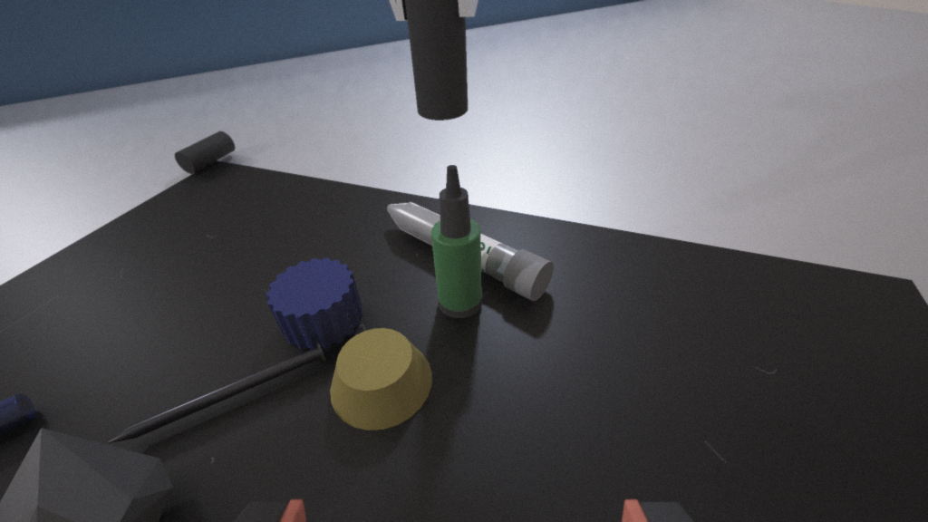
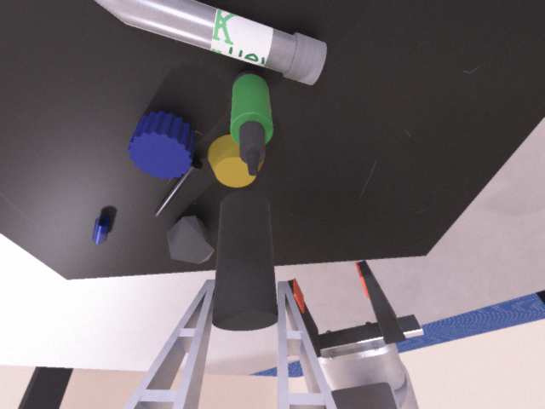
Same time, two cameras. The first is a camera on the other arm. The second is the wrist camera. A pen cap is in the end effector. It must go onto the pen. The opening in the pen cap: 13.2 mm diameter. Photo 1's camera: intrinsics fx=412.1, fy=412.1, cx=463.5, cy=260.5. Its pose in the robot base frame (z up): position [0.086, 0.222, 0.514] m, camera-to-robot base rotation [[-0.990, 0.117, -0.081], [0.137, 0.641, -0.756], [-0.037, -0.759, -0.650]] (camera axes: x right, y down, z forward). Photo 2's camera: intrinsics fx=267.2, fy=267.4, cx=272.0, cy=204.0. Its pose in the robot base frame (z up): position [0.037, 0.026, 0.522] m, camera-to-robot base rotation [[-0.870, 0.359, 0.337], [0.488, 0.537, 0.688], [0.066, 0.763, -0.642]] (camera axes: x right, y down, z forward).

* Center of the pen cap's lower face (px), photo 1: [442, 110]
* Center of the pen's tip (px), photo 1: [451, 167]
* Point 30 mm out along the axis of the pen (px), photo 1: [446, 79]
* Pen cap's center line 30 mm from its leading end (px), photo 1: [435, 6]
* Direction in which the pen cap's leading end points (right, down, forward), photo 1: [0.04, 0.75, 0.66]
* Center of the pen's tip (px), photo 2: [253, 172]
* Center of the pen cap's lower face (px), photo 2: [245, 206]
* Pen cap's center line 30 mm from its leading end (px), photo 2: [245, 291]
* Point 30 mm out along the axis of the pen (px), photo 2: [254, 235]
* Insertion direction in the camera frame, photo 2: [-0.07, -0.76, 0.64]
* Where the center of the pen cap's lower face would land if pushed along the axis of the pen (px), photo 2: [245, 169]
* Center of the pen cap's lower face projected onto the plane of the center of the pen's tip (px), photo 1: [446, 163]
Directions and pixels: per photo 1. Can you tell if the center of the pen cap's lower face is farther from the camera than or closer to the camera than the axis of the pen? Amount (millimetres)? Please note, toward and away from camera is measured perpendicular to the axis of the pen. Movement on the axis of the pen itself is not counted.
Farther, 3.2 mm
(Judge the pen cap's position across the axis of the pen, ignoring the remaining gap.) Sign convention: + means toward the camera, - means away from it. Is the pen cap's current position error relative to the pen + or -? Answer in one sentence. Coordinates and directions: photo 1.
The error is -.
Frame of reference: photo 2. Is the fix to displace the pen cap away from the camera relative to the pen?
Yes
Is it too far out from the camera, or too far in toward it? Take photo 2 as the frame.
Too far in toward the camera, 2.0 mm.
